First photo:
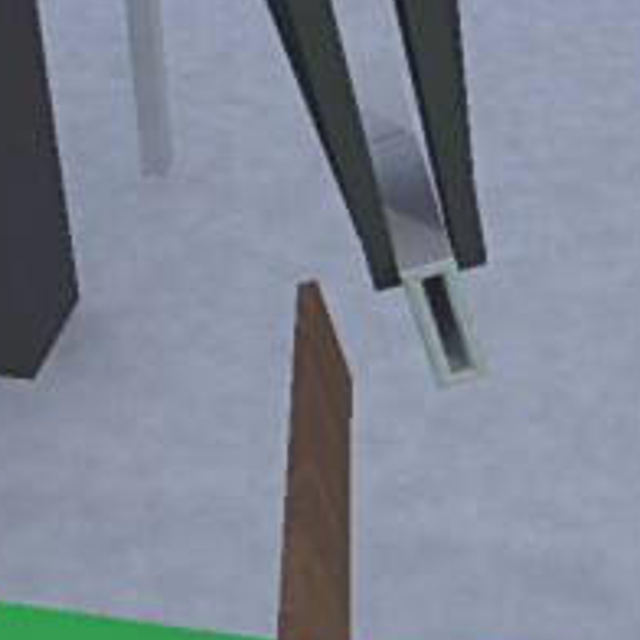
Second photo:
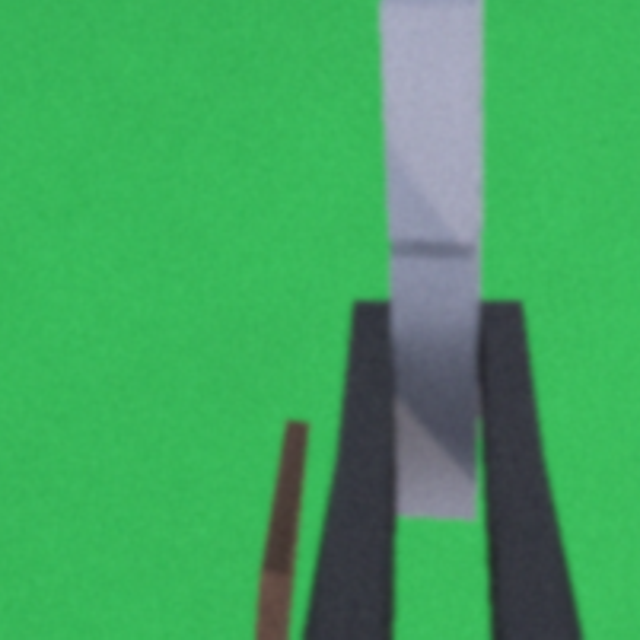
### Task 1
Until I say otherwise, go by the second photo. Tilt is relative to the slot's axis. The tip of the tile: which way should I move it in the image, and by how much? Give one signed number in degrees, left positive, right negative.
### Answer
7°

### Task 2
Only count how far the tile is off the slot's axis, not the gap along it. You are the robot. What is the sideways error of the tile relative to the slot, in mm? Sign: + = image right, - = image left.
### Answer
-16 mm

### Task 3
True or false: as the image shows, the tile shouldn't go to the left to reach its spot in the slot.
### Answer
True

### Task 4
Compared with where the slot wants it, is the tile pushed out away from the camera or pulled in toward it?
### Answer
Pulled in
